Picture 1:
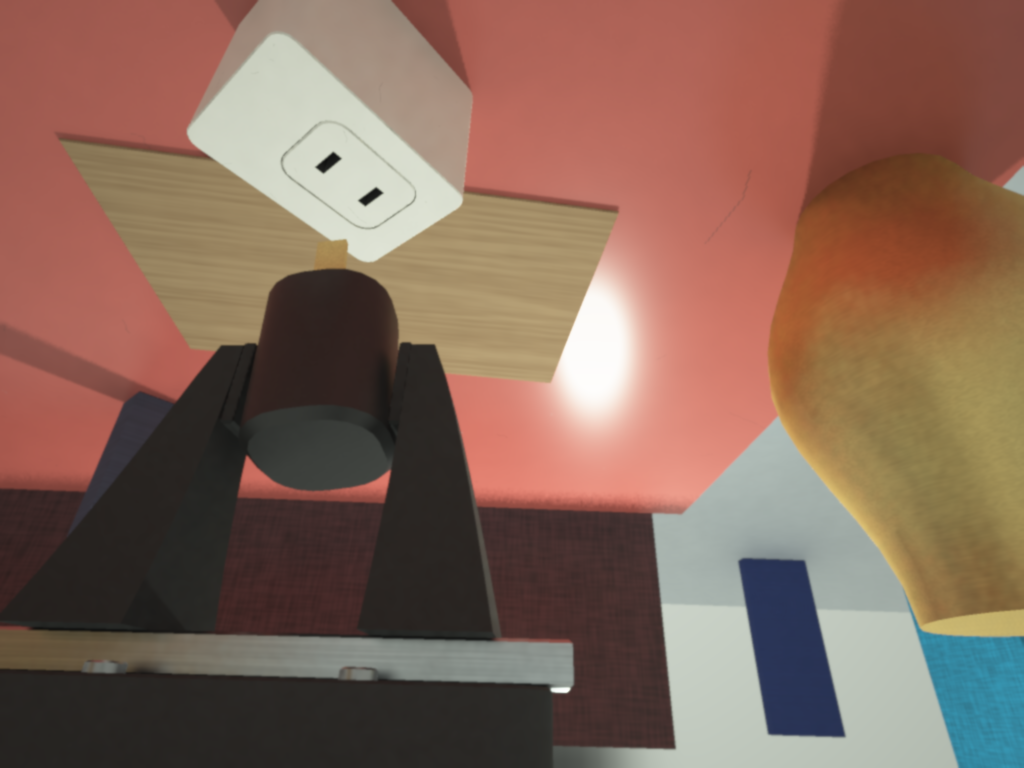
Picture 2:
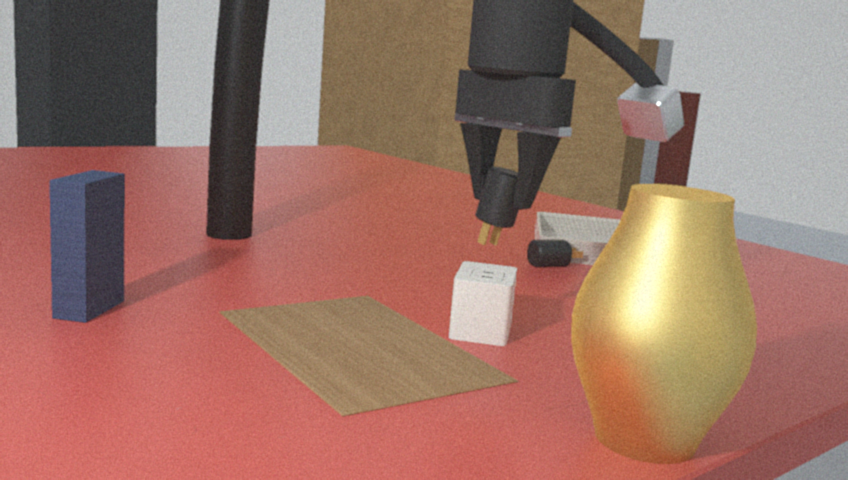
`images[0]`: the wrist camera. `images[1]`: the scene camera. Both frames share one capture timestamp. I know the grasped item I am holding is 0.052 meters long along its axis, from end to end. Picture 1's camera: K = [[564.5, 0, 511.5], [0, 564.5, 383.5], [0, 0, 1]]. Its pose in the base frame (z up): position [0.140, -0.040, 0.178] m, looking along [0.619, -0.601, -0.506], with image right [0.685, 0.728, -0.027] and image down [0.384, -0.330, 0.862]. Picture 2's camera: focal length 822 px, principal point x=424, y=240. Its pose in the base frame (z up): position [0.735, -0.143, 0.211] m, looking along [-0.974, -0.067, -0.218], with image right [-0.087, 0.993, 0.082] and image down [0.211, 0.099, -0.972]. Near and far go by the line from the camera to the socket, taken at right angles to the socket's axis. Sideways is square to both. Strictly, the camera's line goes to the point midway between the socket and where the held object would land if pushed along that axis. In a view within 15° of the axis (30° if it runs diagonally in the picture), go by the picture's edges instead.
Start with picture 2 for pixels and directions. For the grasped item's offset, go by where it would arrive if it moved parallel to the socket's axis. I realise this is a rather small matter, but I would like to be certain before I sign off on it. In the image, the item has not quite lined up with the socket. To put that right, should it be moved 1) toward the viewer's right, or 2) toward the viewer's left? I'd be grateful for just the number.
1
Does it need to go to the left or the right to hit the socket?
right
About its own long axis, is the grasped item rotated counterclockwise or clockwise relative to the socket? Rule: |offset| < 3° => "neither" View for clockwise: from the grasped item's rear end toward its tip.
clockwise
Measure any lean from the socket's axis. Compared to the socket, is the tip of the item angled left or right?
Left.
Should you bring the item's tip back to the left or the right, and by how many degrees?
The right, 11°
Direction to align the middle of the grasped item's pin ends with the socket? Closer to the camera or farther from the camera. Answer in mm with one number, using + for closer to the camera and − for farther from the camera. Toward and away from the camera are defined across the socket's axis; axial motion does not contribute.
-4
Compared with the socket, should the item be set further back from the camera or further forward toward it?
Further back
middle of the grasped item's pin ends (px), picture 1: x=341, y=264
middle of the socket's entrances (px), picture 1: x=350, y=180
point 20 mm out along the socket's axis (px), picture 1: x=334, y=240
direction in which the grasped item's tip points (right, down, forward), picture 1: [-0.12, -0.78, 0.61]
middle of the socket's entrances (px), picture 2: x=487, y=274
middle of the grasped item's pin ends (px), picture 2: x=487, y=243
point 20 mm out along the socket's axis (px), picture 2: x=490, y=246
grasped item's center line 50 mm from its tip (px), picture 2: x=508, y=174
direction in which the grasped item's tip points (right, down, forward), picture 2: [-0.27, 0.93, 0.23]
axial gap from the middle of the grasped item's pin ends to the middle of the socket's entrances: 23 mm
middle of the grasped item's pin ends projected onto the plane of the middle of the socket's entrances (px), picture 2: x=483, y=275
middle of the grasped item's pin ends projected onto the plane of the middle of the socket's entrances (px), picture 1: x=357, y=196
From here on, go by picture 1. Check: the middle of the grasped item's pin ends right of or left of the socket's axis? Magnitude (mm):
right, 3 mm
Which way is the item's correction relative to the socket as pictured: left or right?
Left
